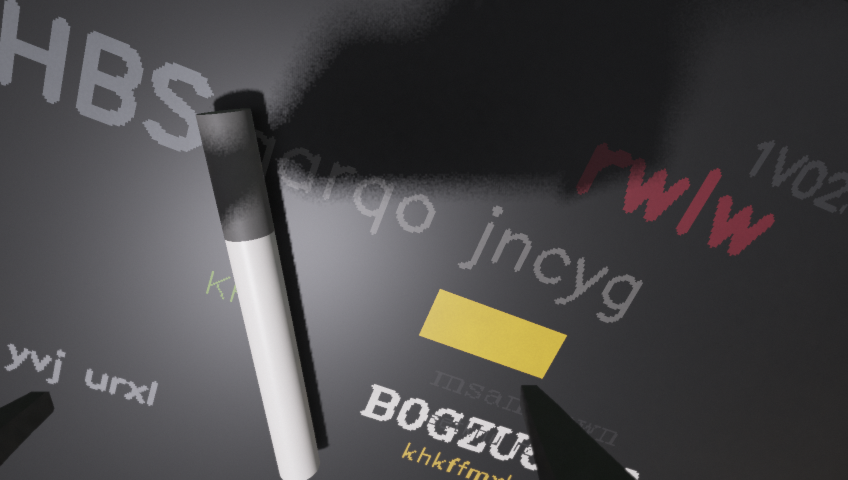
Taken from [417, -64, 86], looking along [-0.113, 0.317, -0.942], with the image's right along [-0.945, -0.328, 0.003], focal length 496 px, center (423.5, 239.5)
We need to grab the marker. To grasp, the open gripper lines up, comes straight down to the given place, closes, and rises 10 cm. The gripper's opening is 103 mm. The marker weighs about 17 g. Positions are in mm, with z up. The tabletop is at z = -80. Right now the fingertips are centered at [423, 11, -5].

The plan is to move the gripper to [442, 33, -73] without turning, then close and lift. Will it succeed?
Yes
